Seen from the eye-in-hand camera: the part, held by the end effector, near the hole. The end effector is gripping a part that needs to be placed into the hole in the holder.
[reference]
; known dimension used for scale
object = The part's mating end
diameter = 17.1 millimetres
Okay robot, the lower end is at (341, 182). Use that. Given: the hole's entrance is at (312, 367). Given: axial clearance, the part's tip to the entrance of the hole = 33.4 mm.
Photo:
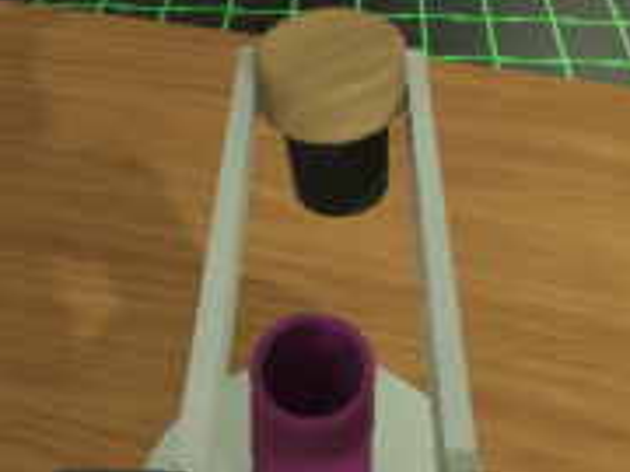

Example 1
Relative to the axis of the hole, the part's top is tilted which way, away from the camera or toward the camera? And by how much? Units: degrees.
away, 4°
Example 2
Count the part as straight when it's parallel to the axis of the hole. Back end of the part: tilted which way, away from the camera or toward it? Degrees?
Away from the camera, 4°
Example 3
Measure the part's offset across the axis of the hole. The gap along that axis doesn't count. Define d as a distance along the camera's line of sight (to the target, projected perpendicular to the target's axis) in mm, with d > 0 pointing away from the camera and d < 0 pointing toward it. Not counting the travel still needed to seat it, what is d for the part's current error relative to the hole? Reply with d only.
6.3
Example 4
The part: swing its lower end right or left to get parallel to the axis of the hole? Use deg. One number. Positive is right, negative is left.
-5
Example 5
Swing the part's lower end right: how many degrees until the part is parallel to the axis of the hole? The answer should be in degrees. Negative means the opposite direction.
-5
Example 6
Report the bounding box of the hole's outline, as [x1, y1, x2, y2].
[260, 321, 364, 418]
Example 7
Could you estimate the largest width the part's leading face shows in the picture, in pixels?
94 px
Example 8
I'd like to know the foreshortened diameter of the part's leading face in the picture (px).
65 px
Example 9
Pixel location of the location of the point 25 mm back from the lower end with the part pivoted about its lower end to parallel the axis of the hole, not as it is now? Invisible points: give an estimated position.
(344, 54)
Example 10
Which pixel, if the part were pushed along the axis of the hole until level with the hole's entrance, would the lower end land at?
(338, 334)
